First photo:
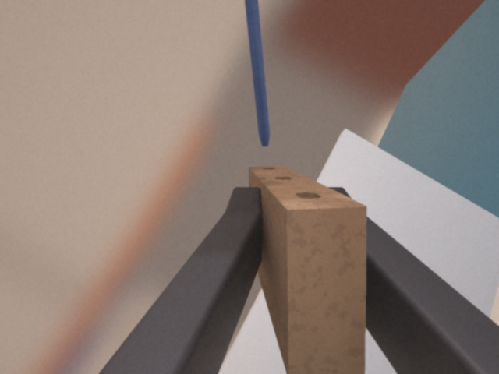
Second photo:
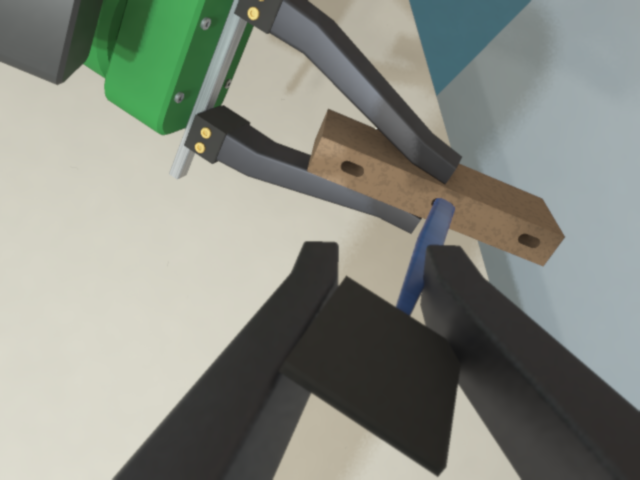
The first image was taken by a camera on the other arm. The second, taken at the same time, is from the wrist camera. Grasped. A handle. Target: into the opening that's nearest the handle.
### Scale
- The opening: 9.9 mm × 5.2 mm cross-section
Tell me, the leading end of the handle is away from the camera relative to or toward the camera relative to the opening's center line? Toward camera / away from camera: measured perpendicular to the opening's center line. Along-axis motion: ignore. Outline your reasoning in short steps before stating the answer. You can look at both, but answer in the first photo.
The first photo: leading end at (265, 144), opening at (282, 178)
The second photo: leading end at (445, 203), opening at (442, 205)
Let g be the gap along the axis, d the offset away from the first photo's camera, and s the offset to the right in the first photo
s ≈ -5.5 mm
In the first photo it looks 10.7 mm out along the axis: 0.99 g + 0.1 d = 10.7
In the second photo it looks 1.4 mm across the axis (right is positive): 0.68 d - 0.73 s = 1.4
Solving: g = 11.2 mm, d = -3.8 mm
=> Toward
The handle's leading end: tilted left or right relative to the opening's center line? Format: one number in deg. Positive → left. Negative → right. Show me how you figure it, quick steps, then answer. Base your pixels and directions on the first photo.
Leading end at (265, 144)
30 mm back along its center line: (255, 45)
If it were straight, that would be at (263, 46)
The difference has a component of 7.0 px left
At about 3.36 px/mm, that's 7.0 / 3.36 = 2.1 mm
Its tail end leans asin(2.1 / 30) = 4° that way, so its leading end points right
=> -4
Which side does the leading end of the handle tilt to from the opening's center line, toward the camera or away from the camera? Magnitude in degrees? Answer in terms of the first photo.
Away, 17°
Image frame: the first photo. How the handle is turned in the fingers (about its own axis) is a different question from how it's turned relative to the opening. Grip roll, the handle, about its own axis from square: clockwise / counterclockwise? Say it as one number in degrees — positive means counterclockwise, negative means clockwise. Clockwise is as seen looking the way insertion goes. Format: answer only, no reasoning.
-27
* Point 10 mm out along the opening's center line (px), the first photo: (282, 147)
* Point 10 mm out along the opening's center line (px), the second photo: (445, 217)
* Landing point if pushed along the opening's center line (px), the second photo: (442, 190)
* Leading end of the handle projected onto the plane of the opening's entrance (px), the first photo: (265, 179)
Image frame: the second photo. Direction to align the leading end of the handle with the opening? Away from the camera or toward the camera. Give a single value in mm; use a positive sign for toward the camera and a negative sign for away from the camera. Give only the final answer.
-6.6
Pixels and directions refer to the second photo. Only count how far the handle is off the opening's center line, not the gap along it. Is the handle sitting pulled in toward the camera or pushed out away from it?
Pulled in toward the camera, 6.6 mm.
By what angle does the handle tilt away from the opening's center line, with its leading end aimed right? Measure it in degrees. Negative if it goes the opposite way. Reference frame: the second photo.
+8
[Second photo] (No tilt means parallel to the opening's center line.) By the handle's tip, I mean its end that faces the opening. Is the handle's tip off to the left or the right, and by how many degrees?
The right, 8°
